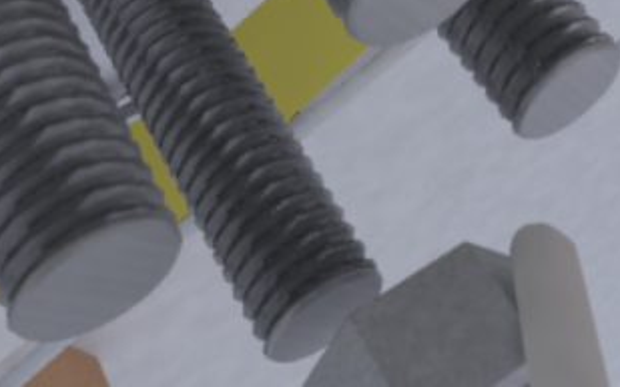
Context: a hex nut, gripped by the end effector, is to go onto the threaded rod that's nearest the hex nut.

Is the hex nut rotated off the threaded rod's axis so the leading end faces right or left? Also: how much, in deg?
0 deg

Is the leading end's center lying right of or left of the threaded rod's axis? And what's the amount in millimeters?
Right, 5.3 mm

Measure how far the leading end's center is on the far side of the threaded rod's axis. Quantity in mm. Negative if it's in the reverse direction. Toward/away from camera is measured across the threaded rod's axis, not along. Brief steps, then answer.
Leading end at (406, 324), threaded rod at (327, 320)
Gap along the axis ≈ 4.4 mm
Pushed straight on, it lands at (378, 279)
Its miss has a component of 2.5 px toward the camera
Scale that way ≈ 4.08 px/mm
Offset = 2.5 / 4.08 = 0.6 mm
Answer: -0.6

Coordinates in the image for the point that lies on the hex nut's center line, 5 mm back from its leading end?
(439, 377)

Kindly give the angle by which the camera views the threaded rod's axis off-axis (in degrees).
71 deg

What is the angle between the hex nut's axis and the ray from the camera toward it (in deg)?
73 deg

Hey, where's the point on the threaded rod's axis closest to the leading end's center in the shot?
(354, 365)
